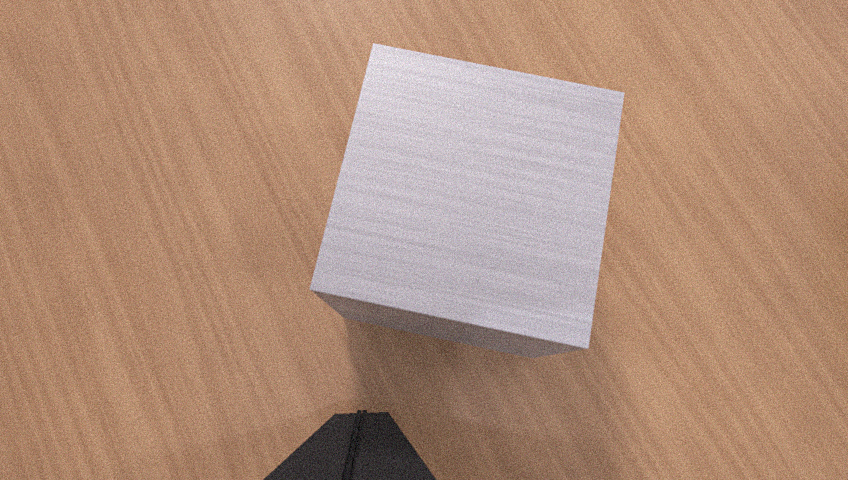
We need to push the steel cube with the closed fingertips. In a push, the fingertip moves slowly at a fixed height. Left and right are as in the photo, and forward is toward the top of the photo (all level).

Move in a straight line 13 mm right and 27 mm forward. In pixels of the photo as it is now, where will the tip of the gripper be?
[430, 291]

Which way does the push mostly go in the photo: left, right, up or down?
up

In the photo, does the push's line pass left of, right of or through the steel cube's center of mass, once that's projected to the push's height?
Through it

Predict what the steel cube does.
It slides along with almost no turn.
